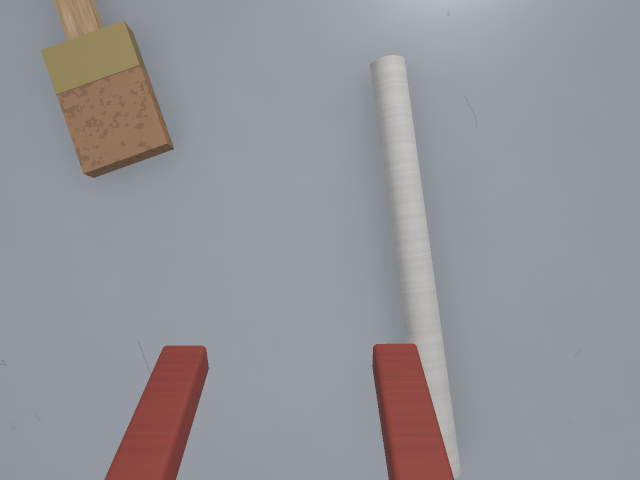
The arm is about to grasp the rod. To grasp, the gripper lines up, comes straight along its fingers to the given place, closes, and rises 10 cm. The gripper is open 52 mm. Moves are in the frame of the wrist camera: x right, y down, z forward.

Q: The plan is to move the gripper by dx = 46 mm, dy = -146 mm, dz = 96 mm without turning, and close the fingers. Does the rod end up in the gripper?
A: No

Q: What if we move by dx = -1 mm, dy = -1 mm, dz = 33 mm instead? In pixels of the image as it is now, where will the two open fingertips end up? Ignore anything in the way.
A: (224, 333) and (361, 332)

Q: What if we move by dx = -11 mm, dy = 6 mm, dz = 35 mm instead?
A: (198, 351) and (333, 350)
